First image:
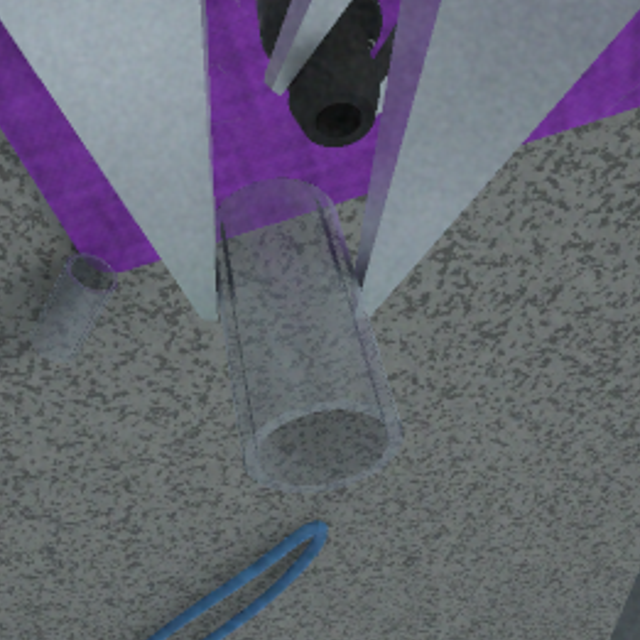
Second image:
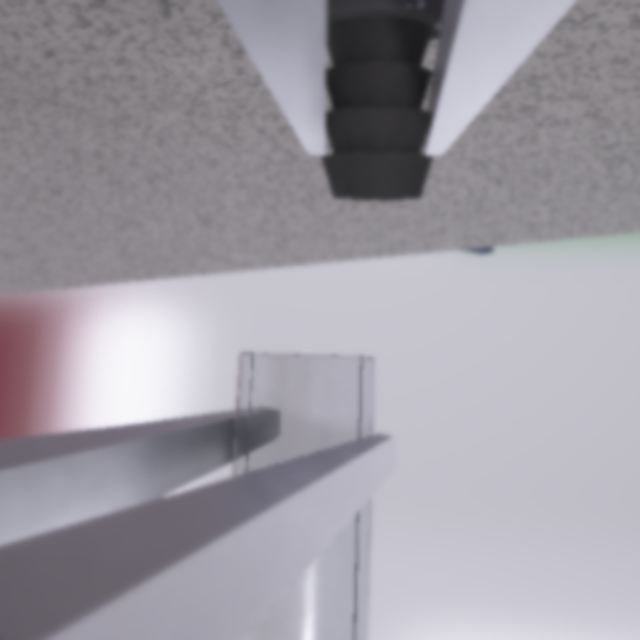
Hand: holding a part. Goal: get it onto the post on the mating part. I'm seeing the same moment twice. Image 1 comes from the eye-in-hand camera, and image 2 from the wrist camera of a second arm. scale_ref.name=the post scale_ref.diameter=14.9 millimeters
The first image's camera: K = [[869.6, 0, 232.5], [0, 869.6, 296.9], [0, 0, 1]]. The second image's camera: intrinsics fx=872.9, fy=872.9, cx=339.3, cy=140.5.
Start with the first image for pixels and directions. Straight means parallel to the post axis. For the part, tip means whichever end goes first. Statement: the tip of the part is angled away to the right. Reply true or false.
false
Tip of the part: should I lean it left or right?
Right.
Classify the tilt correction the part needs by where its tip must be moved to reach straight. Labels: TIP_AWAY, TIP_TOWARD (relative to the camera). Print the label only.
TIP_TOWARD
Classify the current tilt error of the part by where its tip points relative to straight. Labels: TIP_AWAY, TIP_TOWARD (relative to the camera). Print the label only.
TIP_AWAY
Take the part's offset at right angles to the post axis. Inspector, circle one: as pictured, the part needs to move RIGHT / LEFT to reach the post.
Right
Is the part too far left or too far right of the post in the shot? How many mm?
Left, 12.2 mm
